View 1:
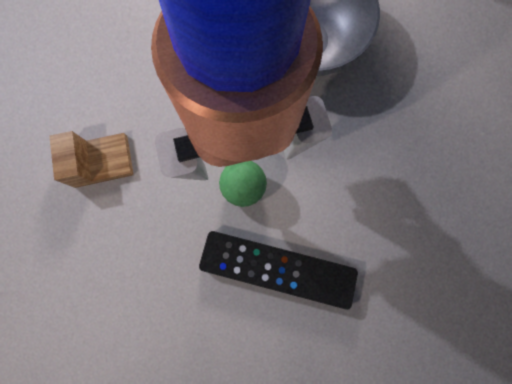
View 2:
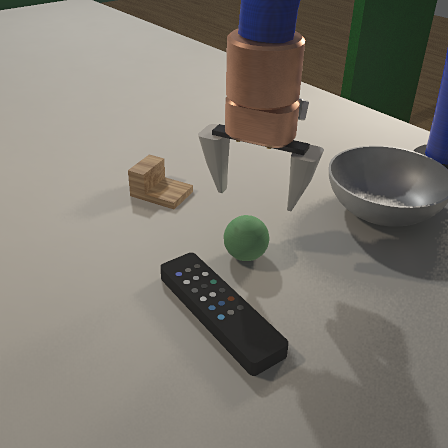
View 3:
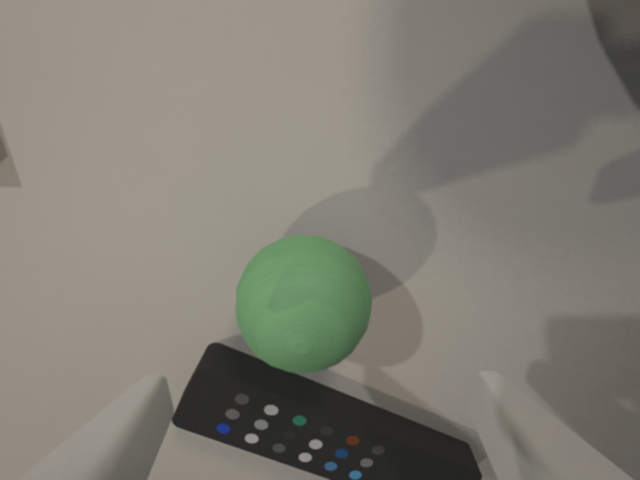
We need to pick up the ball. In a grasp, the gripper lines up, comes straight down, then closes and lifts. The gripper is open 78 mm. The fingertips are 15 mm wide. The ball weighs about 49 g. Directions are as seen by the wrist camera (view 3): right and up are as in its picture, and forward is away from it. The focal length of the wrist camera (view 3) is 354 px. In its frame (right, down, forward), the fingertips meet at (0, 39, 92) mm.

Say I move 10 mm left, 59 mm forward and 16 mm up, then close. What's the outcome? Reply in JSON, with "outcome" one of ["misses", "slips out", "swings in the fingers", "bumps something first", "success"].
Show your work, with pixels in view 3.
Open fingertips: (206, 295) and (389, 293)
Their height above the table: 18 mm
Way in: clear.
The fingers overlap it by 36 mm from their tips.
Width at the pads: 53 mm
Once gripped, the pads press on it head-on.
Weight: about 49 g
Center of mass: (303, 301), 2 mm horizontally from the middle of where it's gripped
The pads can hold that.
Answer: {"outcome": "success"}

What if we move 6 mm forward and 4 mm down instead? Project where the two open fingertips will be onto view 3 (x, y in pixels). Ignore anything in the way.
(178, 400) and (462, 396)

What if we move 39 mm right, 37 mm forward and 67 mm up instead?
(319, 165) and (533, 163)

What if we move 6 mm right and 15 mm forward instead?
(210, 372) and (469, 369)

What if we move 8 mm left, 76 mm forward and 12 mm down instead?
(221, 349) and (385, 347)
